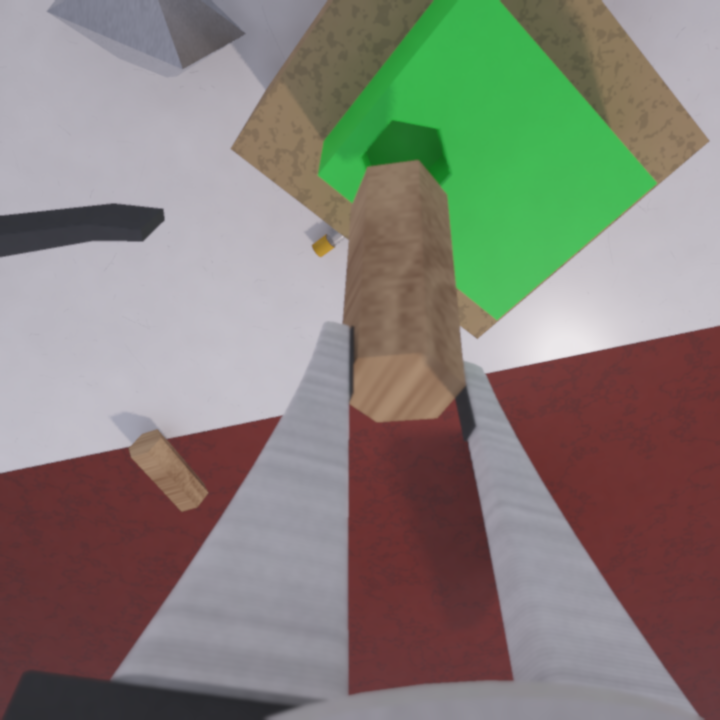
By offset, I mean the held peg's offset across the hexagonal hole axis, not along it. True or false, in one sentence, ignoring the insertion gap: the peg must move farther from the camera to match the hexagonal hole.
False, it must not move farther from the camera.
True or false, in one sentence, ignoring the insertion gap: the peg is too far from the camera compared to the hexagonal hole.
True, it is too far from the camera.
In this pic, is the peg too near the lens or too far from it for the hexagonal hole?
Too far
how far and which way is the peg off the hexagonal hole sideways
4.2 mm left
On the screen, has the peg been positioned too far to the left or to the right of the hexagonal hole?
It has been positioned too far to the left.
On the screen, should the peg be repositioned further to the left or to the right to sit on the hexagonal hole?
It should be repositioned further to the right.
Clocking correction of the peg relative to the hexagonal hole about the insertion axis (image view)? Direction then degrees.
CW 20 deg
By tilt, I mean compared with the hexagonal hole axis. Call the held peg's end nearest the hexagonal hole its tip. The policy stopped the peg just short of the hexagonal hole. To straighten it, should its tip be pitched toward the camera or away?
Its tip should be pitched away from the camera.
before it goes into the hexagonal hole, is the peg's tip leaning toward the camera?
yes
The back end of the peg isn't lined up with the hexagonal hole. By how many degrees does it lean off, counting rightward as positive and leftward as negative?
-5°
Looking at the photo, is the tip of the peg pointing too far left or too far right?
It's pointing too far right.
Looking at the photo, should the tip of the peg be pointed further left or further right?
It should be pointed further left.
